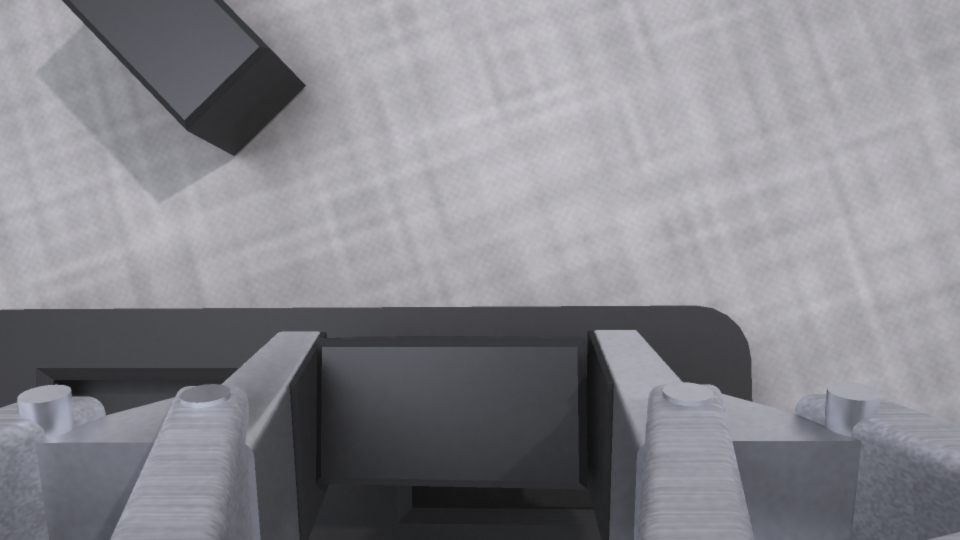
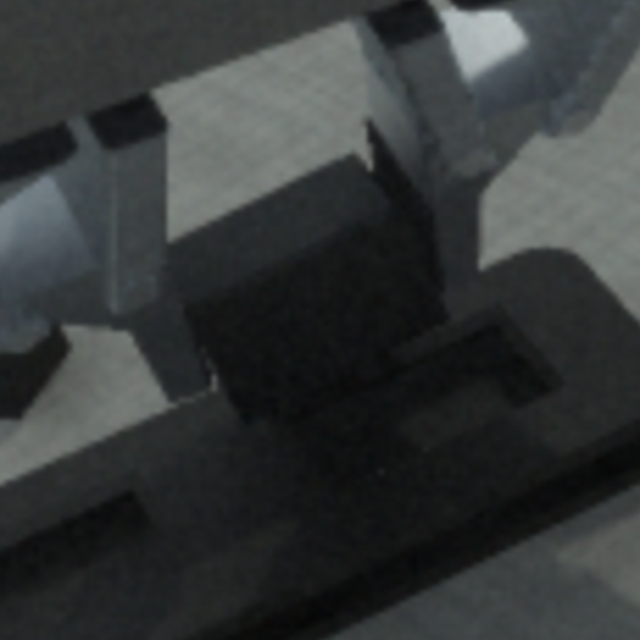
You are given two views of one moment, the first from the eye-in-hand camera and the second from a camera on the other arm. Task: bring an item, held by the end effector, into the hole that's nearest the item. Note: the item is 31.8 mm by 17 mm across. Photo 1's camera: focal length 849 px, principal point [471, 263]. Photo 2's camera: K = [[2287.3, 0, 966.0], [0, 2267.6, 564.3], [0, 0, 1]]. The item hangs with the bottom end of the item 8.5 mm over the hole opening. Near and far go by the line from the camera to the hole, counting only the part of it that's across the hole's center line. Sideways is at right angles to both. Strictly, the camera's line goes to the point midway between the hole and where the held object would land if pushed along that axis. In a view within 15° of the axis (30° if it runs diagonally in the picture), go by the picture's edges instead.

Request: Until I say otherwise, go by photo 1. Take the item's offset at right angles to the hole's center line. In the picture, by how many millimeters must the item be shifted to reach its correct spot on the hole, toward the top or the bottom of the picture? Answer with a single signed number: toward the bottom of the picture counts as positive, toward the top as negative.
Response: +8 mm
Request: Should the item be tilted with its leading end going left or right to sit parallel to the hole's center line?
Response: left
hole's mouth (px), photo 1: [523, 445]
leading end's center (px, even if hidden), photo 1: [471, 396]
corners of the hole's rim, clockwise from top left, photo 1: [410, 380], [637, 380], [639, 512], [410, 510]
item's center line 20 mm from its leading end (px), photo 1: [450, 411]
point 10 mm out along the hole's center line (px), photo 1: [523, 457]
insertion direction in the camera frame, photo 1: [0.06, 0.06, 1.00]
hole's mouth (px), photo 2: [414, 398]
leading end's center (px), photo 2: [329, 345]
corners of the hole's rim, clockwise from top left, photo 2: [278, 412], [492, 315], [549, 383], [330, 487]
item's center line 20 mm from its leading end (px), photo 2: [277, 239]
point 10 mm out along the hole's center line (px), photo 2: [395, 346]
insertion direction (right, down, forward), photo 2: [0.08, 0.68, 0.73]
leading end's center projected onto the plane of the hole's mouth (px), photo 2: [346, 389]
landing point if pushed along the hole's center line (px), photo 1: [475, 391]
